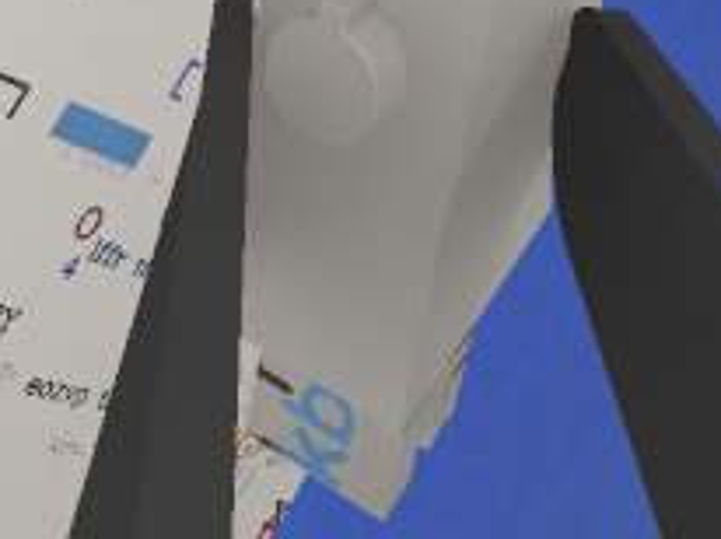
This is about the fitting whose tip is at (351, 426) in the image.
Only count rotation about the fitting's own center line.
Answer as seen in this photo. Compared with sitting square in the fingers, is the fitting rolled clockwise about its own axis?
yes
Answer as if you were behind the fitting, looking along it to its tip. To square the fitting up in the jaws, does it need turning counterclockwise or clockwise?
counterclockwise
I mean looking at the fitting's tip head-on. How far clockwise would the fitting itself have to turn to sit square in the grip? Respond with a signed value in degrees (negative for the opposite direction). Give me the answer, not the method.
32
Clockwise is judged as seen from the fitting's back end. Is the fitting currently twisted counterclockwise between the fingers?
no
